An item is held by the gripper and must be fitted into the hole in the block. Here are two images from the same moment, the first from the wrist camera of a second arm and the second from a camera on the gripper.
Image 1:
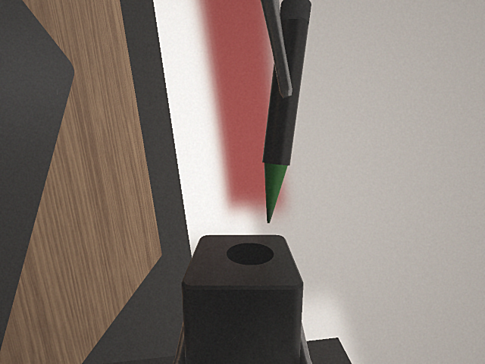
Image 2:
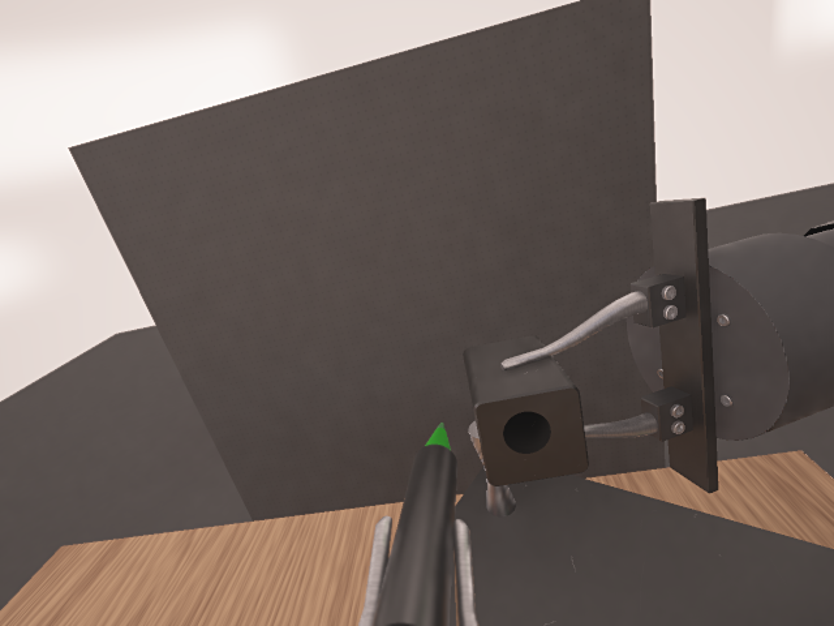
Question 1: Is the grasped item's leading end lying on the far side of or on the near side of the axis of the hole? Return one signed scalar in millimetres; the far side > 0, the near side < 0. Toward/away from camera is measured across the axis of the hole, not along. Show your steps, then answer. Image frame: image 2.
Image 2: leading end at (441, 424), hole at (526, 432)
Image 1: leading end at (268, 223), hole at (250, 253)
Let g be the gap along the axis, d the offset away from image 2's camera, and s the offset to the right in image 2
s ≈ -27.2 mm
In image 2 it looks -11.6 mm out along the axis: 0.54 g + 0.83 d + 0.14 s = -11.6
In image 1 it looks 13.0 mm out along the axis: 0.89 g - 0.03 d - 0.45 s = 13.0
Solving: g = 0.5 mm, d = -9.7 mm
Answer: -9.7
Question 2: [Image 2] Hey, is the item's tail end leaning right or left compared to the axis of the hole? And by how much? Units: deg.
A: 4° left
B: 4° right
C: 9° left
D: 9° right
A
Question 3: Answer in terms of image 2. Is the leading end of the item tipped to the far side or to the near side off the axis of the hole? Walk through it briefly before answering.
Leading end at (441, 424)
50 mm back along its center line: (427, 518)
If it were straight, that would be at (446, 538)
The difference has a component of 21.2 px to the near side
At about 3.81 px/mm, that's 21.2 / 3.81 = 5.6 mm
Its tail end leans asin(5.6 / 50) = 6° that way, so its leading end points to the far side
Answer: far side
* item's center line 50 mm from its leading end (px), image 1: (282, 108)
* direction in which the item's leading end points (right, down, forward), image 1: [-0.11, 0.99, 0.12]
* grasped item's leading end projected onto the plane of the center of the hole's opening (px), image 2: (441, 423)
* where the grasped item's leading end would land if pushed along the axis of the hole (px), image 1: (268, 224)
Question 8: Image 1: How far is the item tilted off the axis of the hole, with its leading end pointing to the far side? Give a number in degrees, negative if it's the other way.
-4
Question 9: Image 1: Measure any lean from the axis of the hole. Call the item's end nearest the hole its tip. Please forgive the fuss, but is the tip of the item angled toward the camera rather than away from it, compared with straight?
Yes
